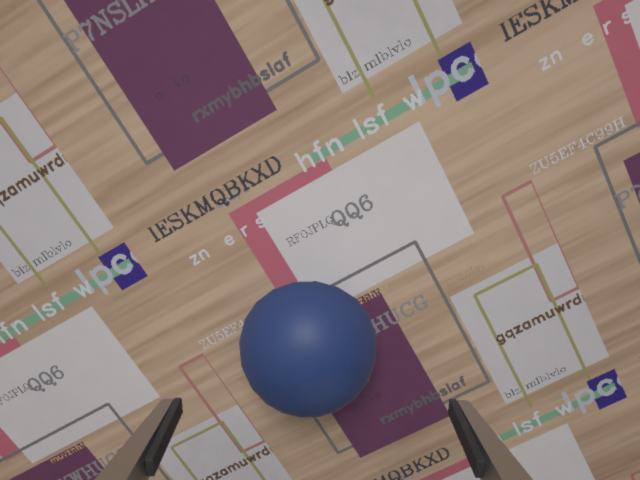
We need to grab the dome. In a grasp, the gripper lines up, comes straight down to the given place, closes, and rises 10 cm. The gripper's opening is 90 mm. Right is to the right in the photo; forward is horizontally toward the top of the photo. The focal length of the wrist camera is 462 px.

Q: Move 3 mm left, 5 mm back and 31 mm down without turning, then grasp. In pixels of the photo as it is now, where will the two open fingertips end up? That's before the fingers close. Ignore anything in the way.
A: [197, 367] and [419, 368]

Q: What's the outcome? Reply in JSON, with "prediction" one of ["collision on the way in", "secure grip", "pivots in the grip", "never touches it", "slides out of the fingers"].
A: {"prediction": "slides out of the fingers"}

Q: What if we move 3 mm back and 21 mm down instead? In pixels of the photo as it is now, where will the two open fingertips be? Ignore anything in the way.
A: [199, 376] and [432, 378]

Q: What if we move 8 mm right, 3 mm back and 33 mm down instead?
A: [225, 360] and [444, 361]

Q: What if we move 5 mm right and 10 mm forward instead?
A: [194, 379] and [464, 380]

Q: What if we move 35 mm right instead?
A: [285, 404] and [550, 405]

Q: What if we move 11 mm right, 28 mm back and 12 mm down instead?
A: [227, 449] and [463, 450]

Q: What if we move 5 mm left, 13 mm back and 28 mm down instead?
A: [192, 390] and [415, 391]
